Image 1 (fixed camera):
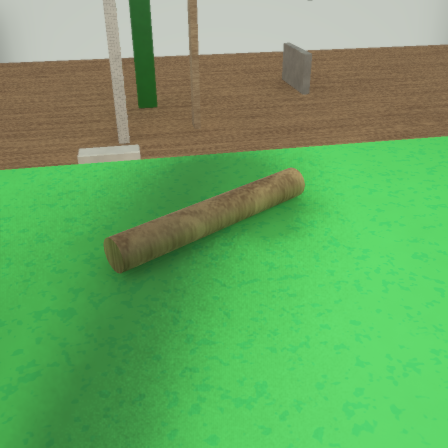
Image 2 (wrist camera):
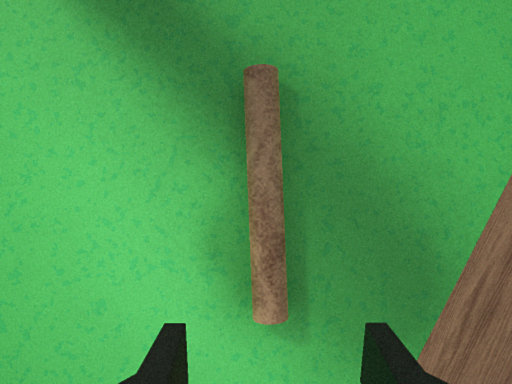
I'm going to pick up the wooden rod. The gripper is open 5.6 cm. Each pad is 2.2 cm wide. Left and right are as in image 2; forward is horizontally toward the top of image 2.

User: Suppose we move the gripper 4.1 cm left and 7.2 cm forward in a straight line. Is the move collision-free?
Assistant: Yes
